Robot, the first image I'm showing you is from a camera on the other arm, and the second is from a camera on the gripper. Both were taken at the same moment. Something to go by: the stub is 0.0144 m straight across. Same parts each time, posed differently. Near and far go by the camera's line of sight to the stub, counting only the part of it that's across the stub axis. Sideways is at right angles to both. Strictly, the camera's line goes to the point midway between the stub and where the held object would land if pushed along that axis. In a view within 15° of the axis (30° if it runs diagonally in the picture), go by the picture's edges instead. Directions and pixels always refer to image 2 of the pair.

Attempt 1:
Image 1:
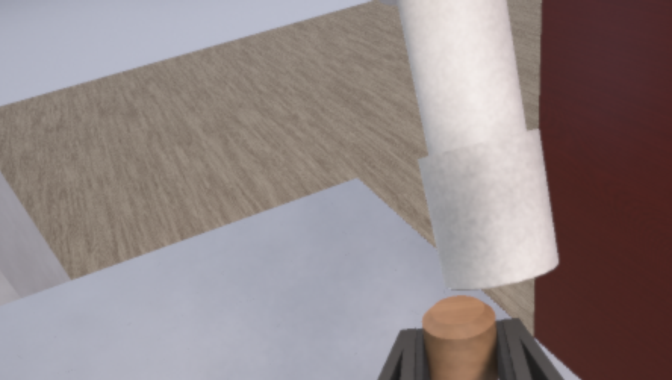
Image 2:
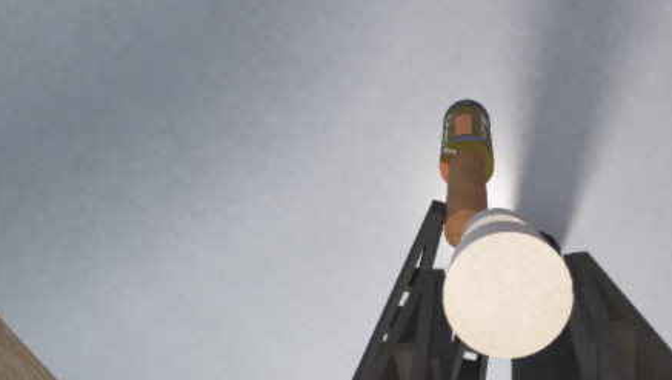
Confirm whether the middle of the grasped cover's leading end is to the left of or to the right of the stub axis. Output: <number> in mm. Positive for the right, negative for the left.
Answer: 8.8
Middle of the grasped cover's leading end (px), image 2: (496, 243)

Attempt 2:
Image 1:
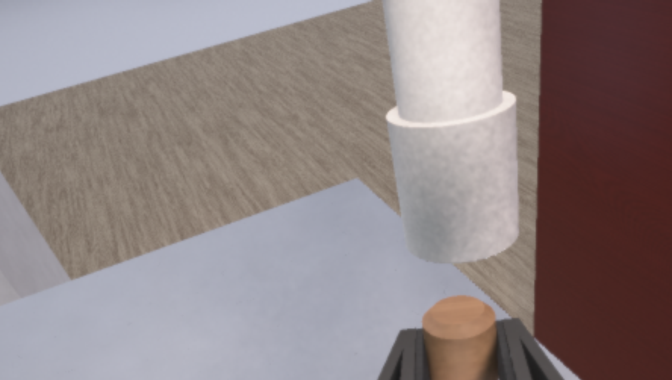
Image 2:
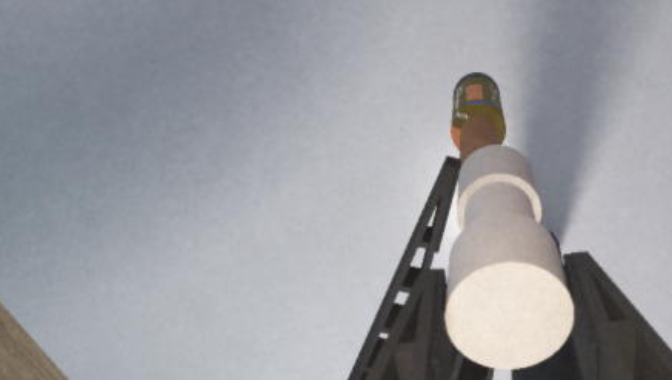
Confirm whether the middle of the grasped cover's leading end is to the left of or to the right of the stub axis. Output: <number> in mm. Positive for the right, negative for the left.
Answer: 4.3
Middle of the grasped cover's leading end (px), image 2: (495, 181)

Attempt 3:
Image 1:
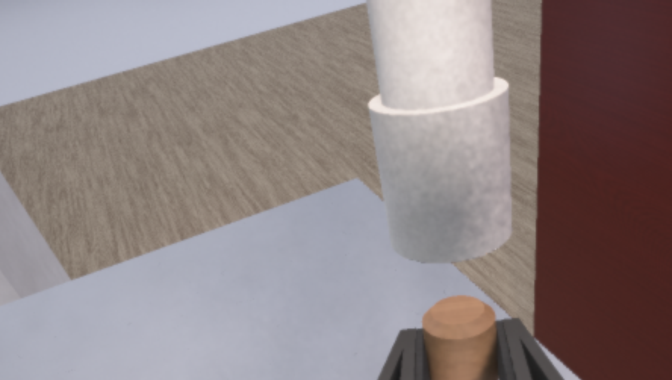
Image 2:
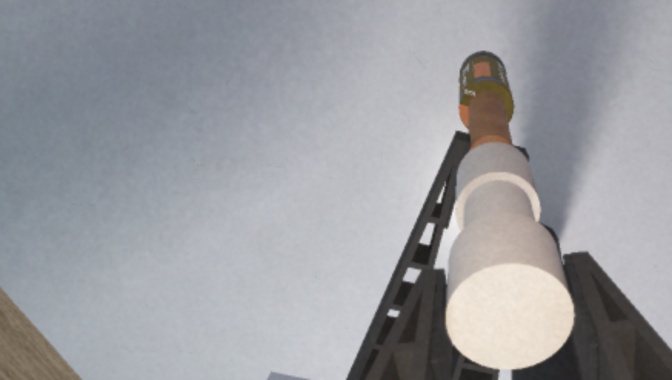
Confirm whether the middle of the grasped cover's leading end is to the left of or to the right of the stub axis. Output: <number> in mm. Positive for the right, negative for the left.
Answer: 0.0
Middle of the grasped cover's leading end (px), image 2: (494, 178)

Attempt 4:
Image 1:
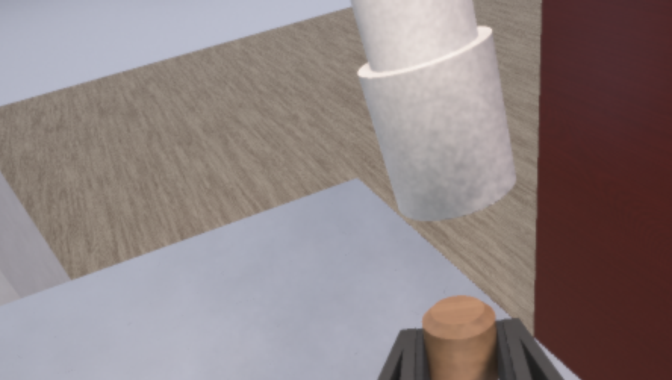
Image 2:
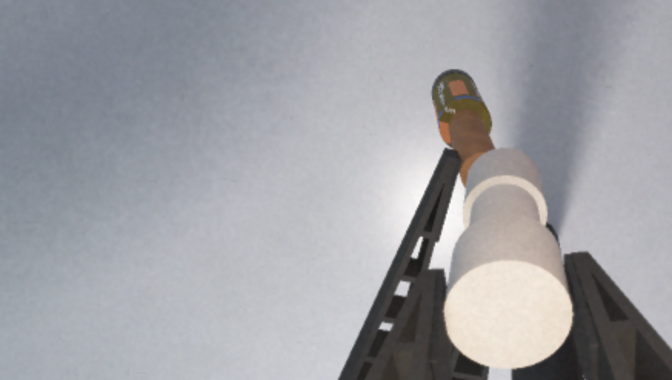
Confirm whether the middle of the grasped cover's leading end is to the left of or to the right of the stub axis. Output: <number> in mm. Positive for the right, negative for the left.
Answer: 4.9
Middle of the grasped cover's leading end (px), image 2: (503, 184)
